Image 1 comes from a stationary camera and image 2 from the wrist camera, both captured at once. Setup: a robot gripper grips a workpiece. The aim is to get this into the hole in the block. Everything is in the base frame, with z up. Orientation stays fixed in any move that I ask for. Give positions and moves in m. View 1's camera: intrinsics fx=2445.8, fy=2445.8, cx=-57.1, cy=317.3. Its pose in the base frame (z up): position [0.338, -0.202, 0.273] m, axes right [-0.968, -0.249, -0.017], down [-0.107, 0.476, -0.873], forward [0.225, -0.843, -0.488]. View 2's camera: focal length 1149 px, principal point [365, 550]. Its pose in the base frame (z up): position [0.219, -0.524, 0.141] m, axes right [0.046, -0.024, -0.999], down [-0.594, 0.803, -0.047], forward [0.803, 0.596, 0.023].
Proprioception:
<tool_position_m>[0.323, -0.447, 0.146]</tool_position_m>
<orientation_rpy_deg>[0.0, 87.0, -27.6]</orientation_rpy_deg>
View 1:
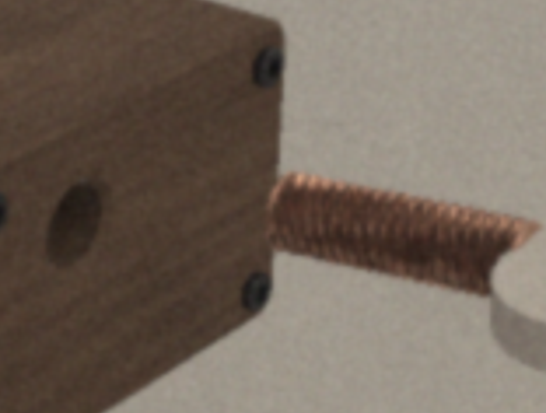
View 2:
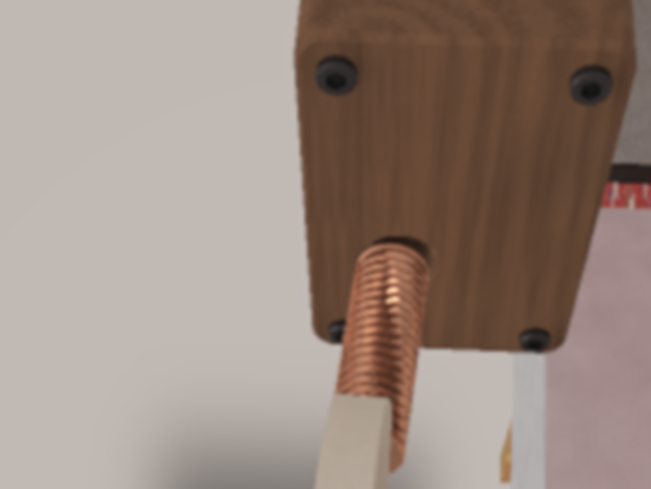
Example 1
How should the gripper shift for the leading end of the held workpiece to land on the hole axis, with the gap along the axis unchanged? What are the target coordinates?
[0.331, -0.431, 0.145]
